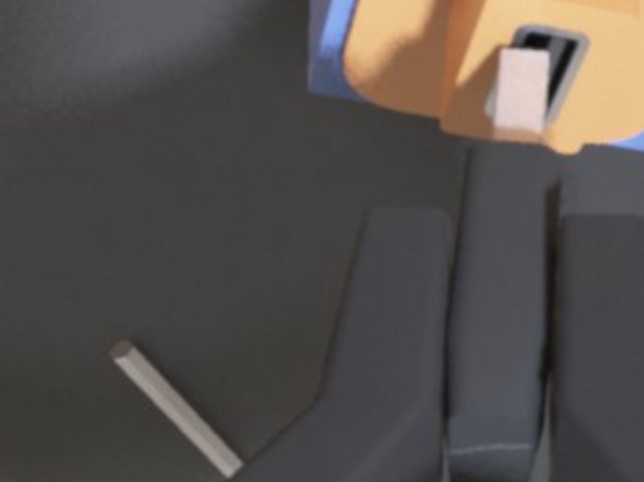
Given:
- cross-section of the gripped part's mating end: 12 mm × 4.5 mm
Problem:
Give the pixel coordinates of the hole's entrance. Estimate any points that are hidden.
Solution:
x=536, y=76
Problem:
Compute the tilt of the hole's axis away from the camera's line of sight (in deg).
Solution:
51 degrees
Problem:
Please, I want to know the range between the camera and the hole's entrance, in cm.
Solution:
14.3 cm
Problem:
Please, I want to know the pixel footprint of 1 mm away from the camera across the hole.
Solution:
6.7
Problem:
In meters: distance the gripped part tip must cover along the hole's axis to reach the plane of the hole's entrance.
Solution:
0.0013 m
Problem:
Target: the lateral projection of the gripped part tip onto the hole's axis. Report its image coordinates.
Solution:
x=536, y=87
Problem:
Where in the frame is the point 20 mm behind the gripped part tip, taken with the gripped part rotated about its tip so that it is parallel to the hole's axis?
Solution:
x=517, y=276
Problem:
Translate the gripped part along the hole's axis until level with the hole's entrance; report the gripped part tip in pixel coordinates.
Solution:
x=523, y=78
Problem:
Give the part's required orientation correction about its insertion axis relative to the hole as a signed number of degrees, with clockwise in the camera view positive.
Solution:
13°
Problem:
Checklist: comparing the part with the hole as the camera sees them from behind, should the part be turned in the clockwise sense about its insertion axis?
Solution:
Yes
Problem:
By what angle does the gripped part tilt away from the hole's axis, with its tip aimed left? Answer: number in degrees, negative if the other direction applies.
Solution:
-3
